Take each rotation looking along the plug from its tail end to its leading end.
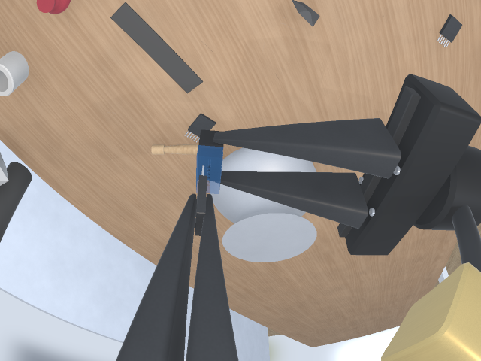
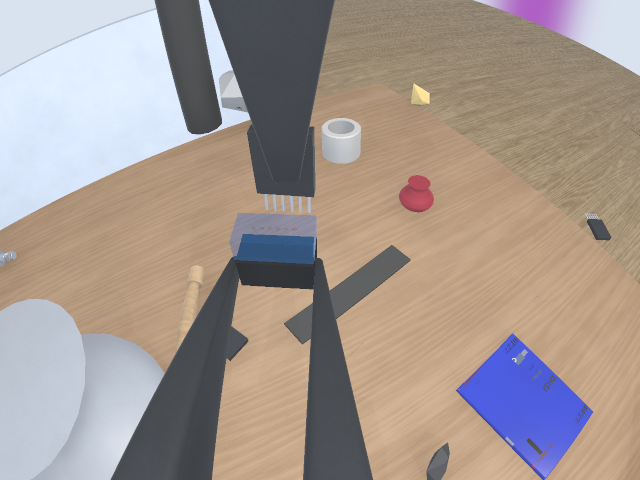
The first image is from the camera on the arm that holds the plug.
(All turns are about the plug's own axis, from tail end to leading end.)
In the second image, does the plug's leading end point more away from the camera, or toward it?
Away
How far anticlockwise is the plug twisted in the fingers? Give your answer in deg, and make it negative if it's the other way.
-10
